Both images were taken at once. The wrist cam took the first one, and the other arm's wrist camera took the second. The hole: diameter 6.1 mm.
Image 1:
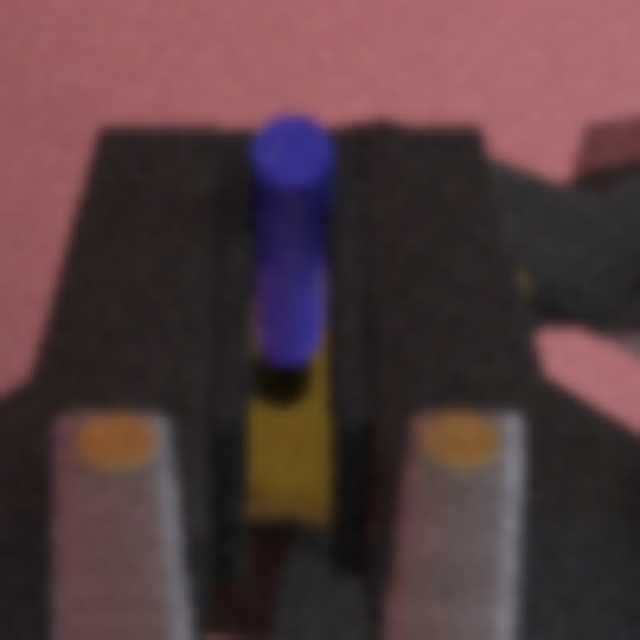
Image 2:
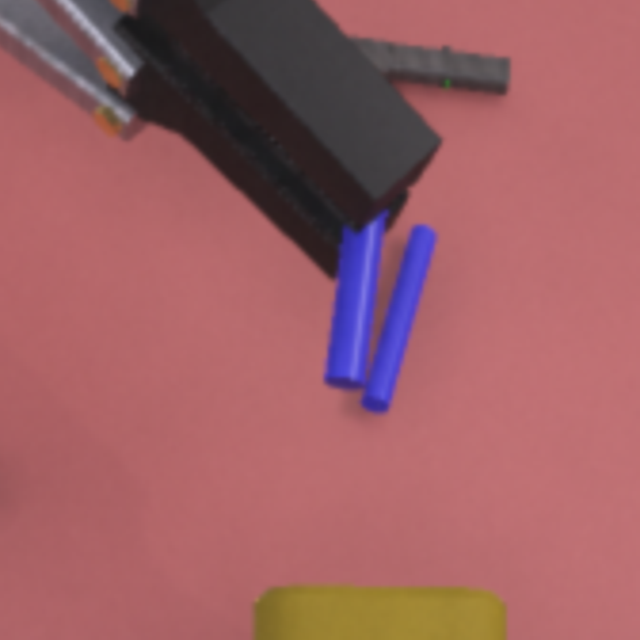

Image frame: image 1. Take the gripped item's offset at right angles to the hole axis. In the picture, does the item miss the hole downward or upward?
It misses downward in the picture.
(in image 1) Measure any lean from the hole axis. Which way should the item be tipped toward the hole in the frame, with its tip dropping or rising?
rising
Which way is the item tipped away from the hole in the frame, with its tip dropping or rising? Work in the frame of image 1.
dropping
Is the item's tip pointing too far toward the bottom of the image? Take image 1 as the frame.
Yes
